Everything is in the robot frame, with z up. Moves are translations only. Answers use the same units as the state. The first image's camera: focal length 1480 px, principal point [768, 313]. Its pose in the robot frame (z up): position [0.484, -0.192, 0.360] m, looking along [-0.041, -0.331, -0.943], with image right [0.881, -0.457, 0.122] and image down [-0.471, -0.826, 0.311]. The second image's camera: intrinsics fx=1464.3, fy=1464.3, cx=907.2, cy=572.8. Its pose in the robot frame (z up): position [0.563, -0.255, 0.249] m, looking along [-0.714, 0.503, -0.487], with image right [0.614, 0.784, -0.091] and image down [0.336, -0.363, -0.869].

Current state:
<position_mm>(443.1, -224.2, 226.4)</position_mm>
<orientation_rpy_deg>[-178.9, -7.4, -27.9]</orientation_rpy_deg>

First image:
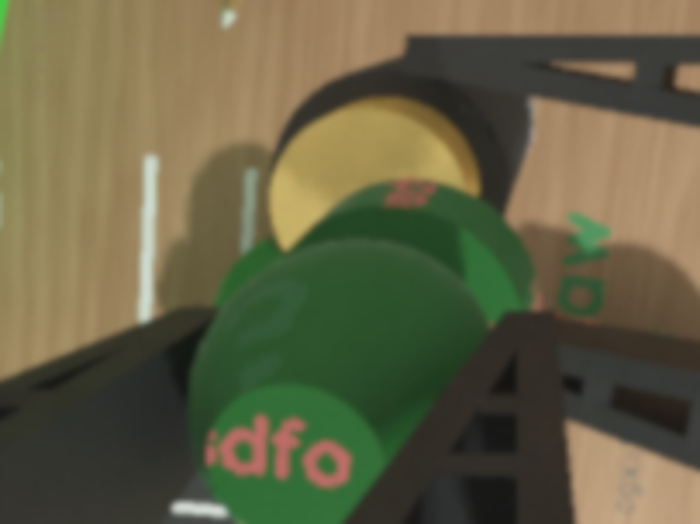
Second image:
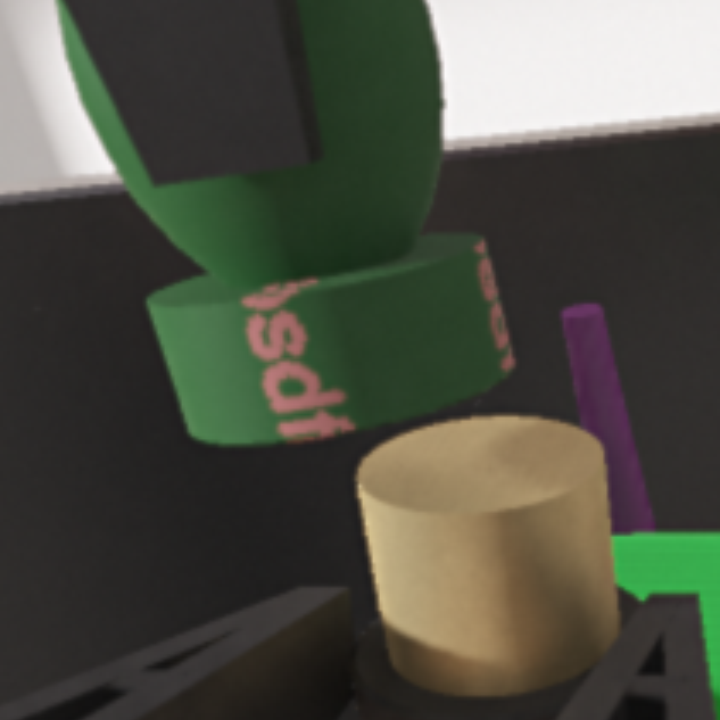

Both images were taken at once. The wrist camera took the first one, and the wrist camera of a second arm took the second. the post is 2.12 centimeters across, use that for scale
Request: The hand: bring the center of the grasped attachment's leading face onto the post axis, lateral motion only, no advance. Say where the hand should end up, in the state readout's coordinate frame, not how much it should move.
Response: (441.8, -214.1, 225.5)
